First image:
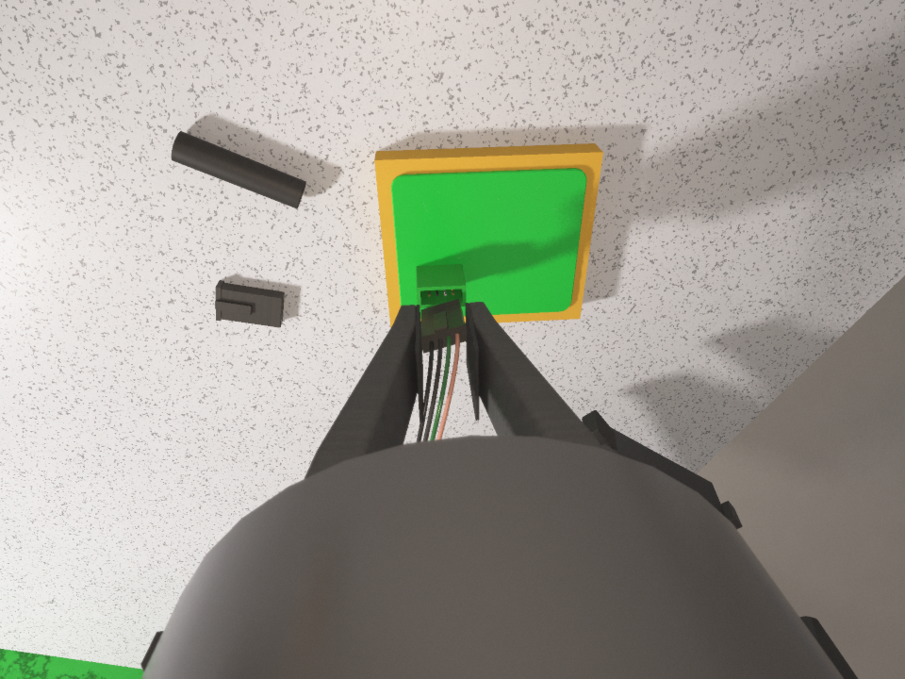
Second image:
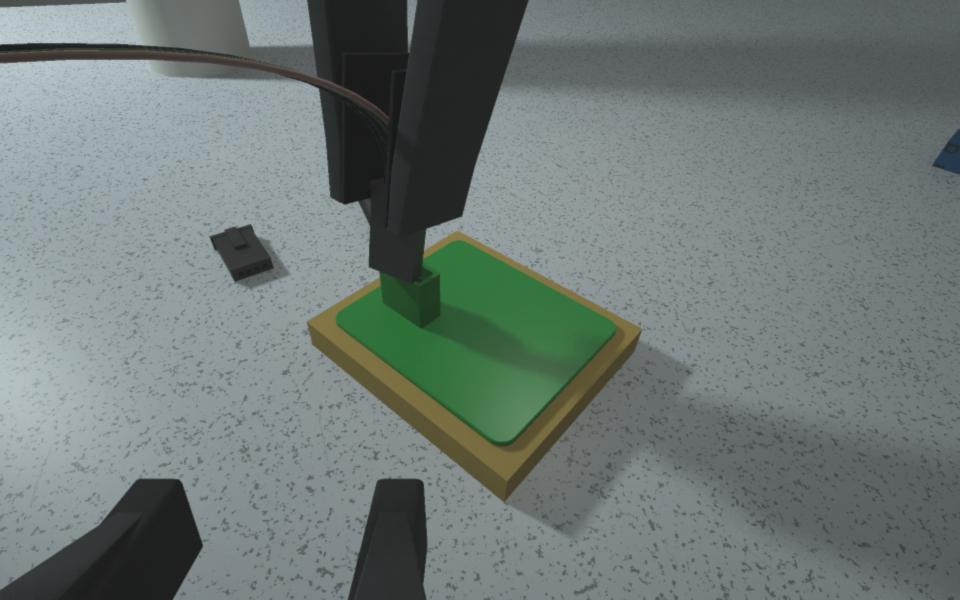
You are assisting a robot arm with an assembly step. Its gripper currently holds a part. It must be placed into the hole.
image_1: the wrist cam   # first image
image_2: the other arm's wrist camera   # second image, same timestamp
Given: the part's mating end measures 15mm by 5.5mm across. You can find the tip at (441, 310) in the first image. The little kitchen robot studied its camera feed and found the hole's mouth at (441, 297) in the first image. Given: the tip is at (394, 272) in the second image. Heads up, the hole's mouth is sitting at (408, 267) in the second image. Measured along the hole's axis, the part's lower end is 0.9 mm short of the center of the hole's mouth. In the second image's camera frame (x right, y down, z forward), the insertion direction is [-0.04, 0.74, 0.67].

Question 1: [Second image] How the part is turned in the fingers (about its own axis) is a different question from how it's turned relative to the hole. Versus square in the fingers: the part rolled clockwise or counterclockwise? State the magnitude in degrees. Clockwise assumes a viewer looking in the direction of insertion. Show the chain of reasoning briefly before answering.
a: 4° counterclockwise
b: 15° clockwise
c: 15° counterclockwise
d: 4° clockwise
Across its tip, its midline runs from (373, 264) to (416, 281)
Square in the fingers, that would run from (378, 262) to (412, 283)
So it's rolled about 15° counterclockwise
Final answer: c
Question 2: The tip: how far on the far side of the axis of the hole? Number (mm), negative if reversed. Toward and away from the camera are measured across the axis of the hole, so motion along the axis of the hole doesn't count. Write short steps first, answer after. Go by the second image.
The second image: tip at (394, 272), hole at (408, 267)
The first image: tip at (441, 310), hole at (441, 297)
Let g be the gap along the axis, d the offset away from the second image's camera, and s the offset to the right in the second image
s ≈ -4.2 mm
In the second image it looks -1.4 mm out along the axis: 0.79 g + 0.62 d + 0.01 s = -1.4
In the first image it looks 5.1 mm out along the axis: 0.51 g - 0.58 d - 0.63 s = 5.1
Solving: g = 0.9 mm, d = -3.4 mm
Final answer: -3.4
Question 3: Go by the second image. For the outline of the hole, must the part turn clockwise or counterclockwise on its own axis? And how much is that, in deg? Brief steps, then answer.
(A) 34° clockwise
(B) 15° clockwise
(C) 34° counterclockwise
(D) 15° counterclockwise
Across its tip, its midline runs from (373, 264) to (416, 281)
Matched to the hole, that would run from (378, 262) to (412, 283)
So it's rolled about 15° counterclockwise
Final answer: B
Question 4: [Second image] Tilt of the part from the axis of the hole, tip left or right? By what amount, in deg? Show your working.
Tip at (394, 272)
10 mm back along its center line: (396, 242)
If it were straight, that would be at (392, 245)
The difference has a component of 4.9 px right
At about 3.54 px/mm, that's 4.9 / 3.54 = 1.4 mm
Its back end leans asin(1.4 / 10) = 8° that way, so its tip points left
Final answer: left, 8°
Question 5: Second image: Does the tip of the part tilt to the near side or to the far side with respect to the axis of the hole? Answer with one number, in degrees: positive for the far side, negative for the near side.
-7
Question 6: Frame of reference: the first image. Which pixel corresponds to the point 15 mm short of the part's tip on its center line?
(443, 325)
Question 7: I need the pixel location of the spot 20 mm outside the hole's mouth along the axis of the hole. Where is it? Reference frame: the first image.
(444, 326)
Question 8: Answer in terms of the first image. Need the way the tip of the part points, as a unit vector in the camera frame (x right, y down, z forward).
[-0.05, -0.41, 0.91]
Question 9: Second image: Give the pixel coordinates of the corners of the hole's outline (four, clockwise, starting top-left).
(383, 260), (398, 252), (434, 273), (419, 283)
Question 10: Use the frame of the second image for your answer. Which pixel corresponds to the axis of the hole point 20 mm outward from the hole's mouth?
(404, 210)
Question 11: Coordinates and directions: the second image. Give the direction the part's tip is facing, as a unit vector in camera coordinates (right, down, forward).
[-0.15, 0.83, 0.54]
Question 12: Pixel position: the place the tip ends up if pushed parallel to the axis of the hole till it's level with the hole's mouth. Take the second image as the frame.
(395, 274)
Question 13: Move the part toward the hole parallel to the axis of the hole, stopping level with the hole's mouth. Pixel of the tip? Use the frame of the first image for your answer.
(441, 309)
